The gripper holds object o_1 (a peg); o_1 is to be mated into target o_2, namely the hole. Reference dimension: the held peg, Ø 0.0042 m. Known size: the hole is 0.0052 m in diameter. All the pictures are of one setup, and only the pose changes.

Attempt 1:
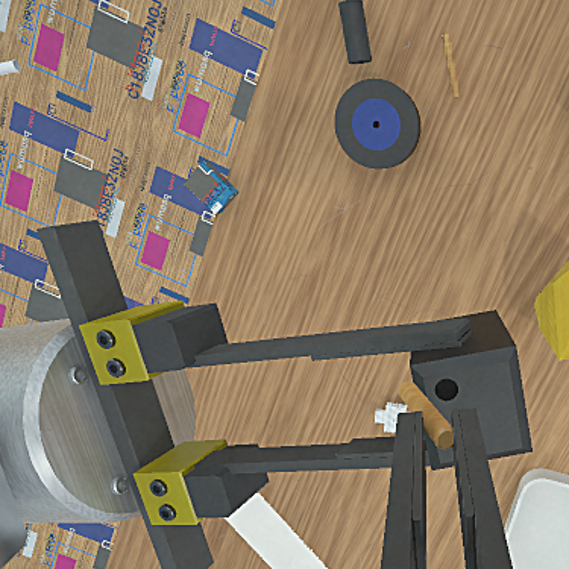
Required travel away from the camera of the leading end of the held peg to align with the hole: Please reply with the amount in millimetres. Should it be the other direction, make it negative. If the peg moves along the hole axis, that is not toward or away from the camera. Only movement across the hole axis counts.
1.0
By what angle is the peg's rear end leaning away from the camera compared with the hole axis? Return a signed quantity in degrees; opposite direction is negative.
-2
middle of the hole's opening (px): (446, 389)

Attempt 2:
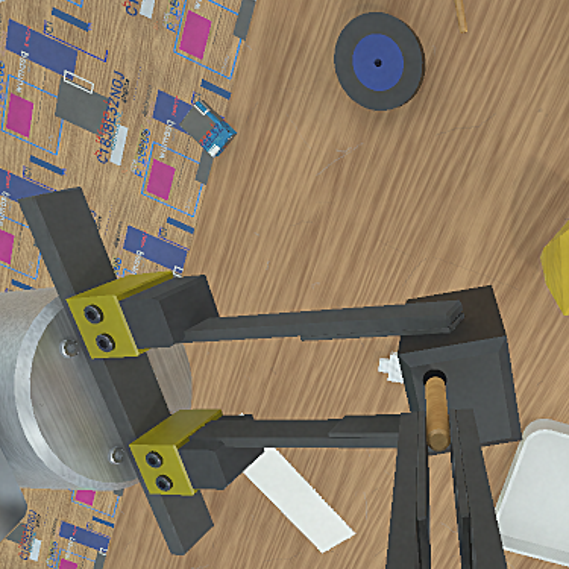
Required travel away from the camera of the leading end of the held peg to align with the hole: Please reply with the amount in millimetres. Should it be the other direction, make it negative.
-1.1
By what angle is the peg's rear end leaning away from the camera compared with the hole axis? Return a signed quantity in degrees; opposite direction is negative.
-6
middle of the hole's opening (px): (434, 380)

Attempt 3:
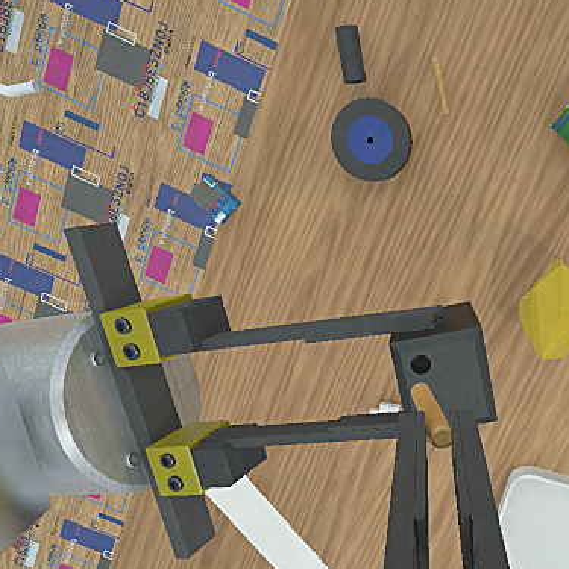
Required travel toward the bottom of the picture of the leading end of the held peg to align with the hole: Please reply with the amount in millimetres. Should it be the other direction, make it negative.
0.3
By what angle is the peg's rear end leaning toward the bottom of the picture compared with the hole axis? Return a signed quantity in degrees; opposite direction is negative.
-2
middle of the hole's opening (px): (420, 364)

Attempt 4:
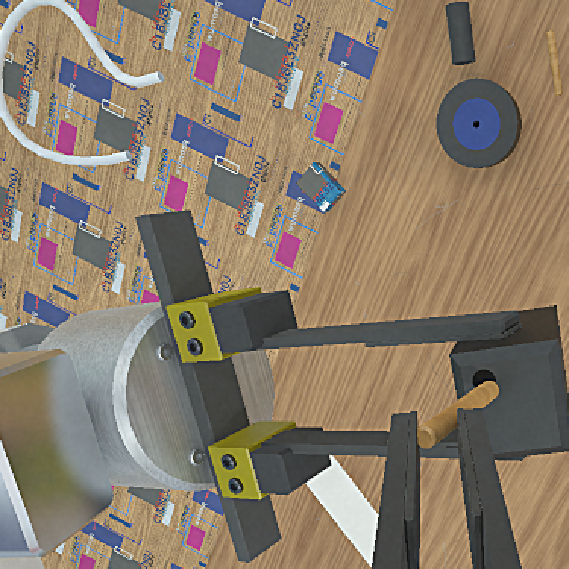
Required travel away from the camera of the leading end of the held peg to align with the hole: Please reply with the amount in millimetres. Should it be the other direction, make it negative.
-0.7
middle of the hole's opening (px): (484, 380)

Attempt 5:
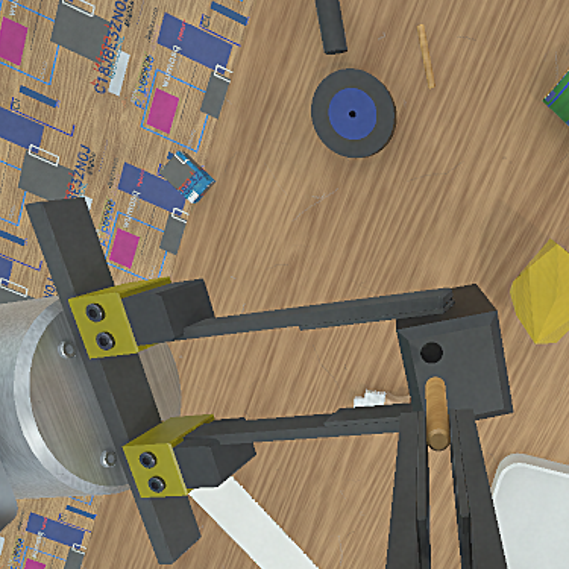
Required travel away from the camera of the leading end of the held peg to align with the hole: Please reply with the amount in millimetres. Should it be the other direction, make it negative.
-4.3
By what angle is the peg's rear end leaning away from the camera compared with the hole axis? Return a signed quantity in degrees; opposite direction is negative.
0
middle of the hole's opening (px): (431, 352)

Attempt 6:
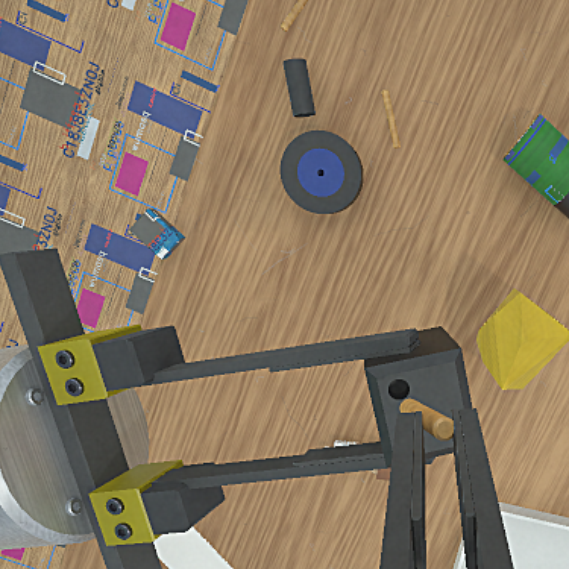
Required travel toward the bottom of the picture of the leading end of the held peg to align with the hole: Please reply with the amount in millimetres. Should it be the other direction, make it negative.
-0.6
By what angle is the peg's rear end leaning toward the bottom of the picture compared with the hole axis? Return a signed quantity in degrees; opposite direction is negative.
-7
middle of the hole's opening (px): (398, 389)

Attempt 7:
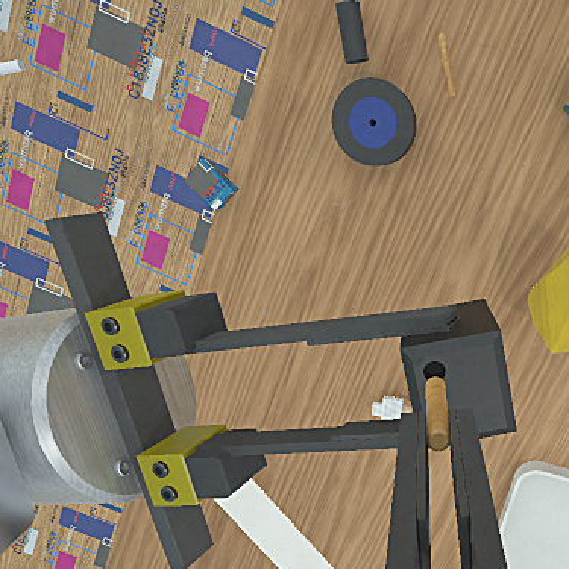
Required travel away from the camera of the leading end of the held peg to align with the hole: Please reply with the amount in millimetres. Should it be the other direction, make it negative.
0.0
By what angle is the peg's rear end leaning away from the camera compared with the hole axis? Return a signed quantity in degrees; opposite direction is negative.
0
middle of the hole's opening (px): (434, 371)

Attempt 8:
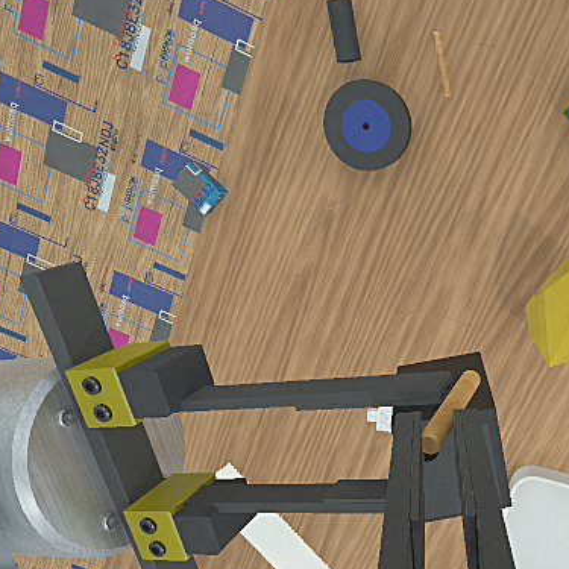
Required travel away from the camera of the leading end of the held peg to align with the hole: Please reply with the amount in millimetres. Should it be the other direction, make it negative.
16.8
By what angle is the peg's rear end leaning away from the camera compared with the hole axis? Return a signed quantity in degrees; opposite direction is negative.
0
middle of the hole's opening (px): (427, 451)
